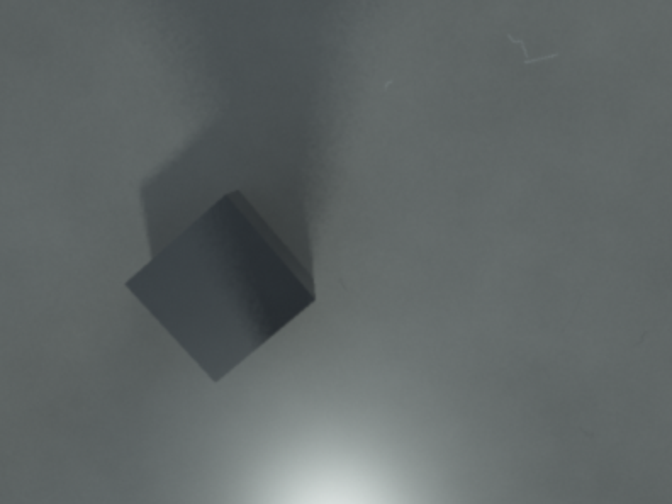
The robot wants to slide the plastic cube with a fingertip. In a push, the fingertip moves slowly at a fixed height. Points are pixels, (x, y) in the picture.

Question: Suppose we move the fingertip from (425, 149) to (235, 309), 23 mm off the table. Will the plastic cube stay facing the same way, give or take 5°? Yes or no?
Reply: No
